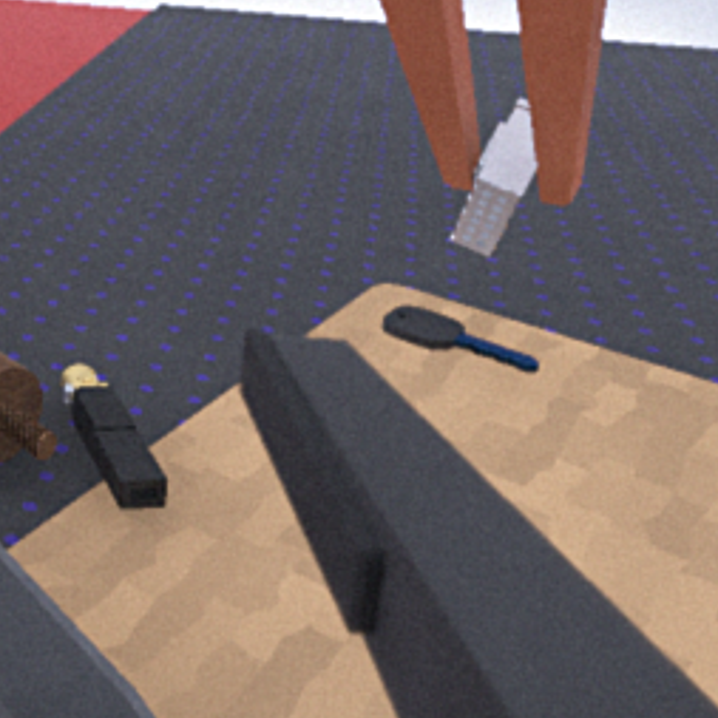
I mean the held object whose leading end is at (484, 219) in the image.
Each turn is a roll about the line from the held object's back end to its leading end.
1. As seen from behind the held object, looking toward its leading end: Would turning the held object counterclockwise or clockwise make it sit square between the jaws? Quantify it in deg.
clockwise, 22.1°
